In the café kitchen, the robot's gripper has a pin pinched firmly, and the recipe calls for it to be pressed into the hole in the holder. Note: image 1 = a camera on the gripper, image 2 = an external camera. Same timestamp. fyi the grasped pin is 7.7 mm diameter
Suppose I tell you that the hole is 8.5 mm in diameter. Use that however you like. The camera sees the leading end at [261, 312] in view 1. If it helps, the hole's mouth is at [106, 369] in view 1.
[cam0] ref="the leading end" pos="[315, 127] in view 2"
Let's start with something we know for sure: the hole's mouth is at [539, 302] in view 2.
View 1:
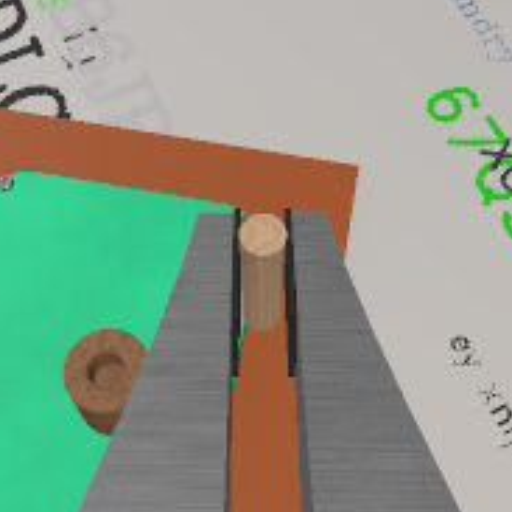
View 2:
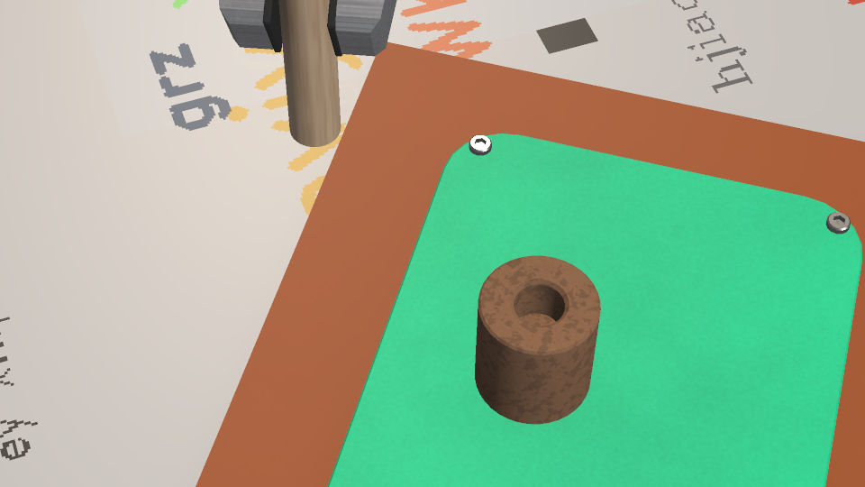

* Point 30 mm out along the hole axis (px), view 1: [85, 322]
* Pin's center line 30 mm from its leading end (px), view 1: [262, 244]
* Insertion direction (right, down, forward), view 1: [0.01, 0.48, 0.88]
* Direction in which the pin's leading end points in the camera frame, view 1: [0.01, 0.48, 0.88]
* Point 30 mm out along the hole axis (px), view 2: [550, 186]
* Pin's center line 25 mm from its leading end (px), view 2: [307, 6]
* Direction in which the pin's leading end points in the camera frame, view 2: [-0.01, 0.61, 0.79]
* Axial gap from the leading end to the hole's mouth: 38 mm
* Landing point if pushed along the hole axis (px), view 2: [325, 281]
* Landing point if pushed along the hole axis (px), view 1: [260, 374]
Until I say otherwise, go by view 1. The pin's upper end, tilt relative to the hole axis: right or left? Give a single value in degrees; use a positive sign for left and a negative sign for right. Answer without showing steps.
0
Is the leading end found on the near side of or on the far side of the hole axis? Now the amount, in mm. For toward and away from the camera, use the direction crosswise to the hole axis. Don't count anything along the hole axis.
Near side, 10 mm
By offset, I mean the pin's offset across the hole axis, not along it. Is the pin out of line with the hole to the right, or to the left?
right
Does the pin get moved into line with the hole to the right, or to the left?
left
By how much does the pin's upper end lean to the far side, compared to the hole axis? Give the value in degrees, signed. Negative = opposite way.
0
